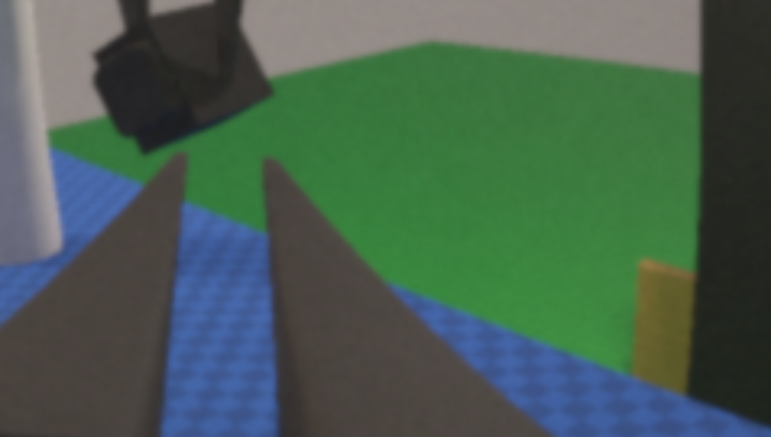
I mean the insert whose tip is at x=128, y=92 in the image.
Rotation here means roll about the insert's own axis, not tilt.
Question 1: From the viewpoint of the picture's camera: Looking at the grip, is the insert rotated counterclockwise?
Yes

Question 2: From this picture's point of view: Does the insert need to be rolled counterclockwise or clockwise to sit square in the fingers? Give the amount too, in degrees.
18° clockwise

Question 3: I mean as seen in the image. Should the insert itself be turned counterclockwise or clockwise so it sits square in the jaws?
Clockwise
